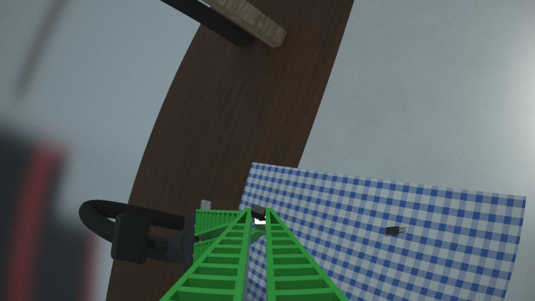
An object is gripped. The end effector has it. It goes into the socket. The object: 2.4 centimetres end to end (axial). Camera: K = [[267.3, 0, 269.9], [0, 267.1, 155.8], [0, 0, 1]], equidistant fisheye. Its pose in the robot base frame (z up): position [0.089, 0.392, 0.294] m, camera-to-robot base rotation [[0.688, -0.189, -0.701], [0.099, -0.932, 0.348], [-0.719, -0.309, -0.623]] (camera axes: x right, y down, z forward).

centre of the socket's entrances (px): [262, 219]
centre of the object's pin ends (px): [258, 219]
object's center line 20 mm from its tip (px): [258, 211]
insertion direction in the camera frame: [-0.06, 0.45, 0.89]
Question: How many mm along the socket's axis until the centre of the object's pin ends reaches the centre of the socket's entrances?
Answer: Unclear from nearly end-on: roughly 0 to 18 mm. A side view would help.
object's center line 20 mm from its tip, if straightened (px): [259, 212]
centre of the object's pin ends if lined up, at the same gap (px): [262, 214]
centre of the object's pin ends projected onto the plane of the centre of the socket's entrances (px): [258, 223]
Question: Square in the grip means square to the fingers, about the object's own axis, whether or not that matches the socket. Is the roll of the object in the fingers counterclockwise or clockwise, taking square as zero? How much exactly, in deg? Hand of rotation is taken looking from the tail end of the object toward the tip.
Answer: Unclear from this view: somewhere between 31.0° clockwise and 5.0° counterclockwise. I'd look again from closer, or from another side.
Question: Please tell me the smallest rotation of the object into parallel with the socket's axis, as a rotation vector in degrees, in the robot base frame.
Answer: [1, 2, -1]
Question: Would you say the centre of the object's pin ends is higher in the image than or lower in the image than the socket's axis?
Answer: lower
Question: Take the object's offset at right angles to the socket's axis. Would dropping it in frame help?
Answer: No
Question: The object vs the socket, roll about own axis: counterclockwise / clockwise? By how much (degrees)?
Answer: Hard to tell from this view: somewhere between 53.0° clockwise and 16.0° clockwise. I'd look again from closer, or from another side.
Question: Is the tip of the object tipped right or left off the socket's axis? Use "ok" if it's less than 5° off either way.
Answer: ok
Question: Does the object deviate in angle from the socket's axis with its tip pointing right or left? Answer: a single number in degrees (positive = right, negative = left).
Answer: 2.0
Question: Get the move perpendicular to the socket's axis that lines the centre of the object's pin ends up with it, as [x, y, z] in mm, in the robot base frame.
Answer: [1.2, 3.5, -2.0]
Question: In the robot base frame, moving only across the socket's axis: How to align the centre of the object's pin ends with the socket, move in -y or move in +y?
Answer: +y
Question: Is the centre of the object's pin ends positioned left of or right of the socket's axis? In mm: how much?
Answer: left, 2.6 mm
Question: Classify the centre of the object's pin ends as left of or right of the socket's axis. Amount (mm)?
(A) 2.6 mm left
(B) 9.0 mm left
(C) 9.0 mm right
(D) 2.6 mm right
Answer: A
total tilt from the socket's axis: 2.5°
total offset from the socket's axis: 4.2 mm
